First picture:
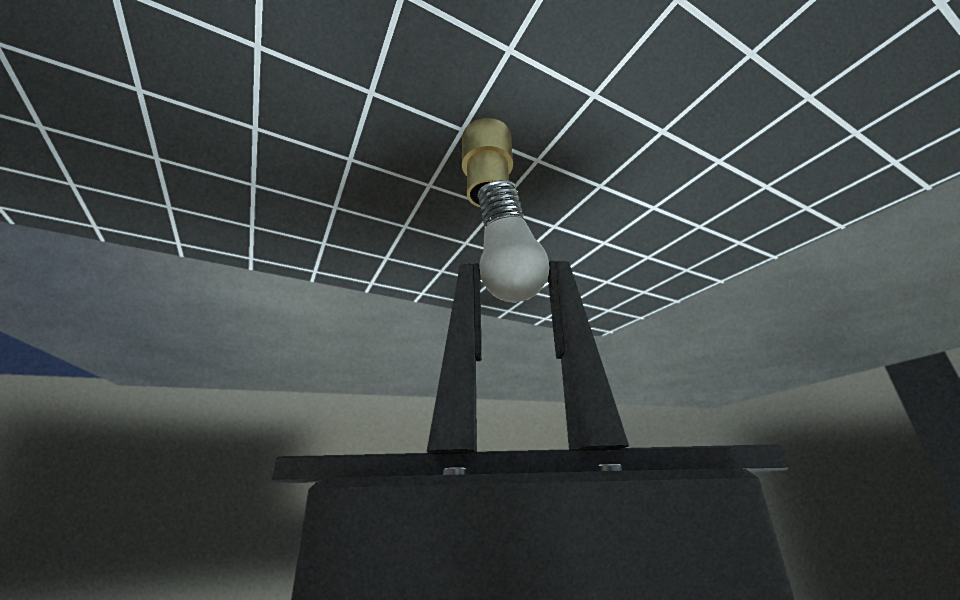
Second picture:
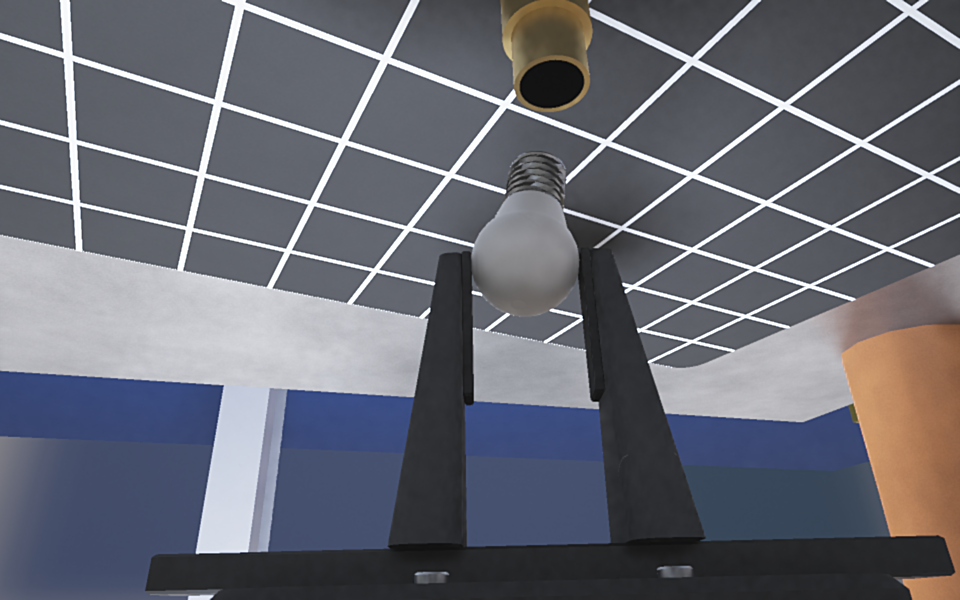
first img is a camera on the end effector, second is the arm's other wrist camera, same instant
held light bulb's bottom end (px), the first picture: (496,190)
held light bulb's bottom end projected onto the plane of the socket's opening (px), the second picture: (535,133)
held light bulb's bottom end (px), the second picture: (538,172)
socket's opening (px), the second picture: (551,85)
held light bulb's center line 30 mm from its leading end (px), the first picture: (515,271)
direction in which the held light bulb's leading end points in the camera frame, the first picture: [-0.19, -0.95, 0.26]
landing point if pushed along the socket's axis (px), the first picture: (495,164)
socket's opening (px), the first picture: (488,194)
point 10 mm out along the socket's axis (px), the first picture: (488,215)

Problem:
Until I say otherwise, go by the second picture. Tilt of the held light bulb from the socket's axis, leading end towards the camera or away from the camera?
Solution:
away

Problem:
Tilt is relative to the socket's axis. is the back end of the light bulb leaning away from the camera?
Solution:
no
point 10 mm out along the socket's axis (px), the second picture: (555,119)
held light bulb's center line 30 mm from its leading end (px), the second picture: (524,267)
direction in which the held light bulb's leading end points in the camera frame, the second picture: [0.15, -0.79, 0.60]

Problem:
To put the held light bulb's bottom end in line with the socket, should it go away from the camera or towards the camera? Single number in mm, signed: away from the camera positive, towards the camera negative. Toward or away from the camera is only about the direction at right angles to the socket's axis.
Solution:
-15.4

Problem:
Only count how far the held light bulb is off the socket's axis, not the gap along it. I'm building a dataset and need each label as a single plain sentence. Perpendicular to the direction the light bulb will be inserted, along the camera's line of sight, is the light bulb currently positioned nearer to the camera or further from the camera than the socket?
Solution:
It is positioned further from the camera.
